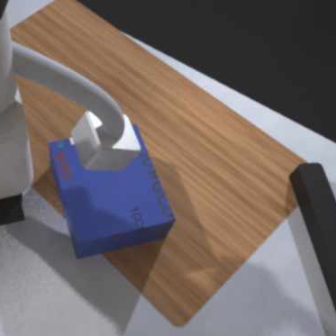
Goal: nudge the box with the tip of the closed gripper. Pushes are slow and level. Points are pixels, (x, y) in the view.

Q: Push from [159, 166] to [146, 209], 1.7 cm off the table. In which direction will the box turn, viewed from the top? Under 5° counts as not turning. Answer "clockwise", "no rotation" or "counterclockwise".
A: clockwise
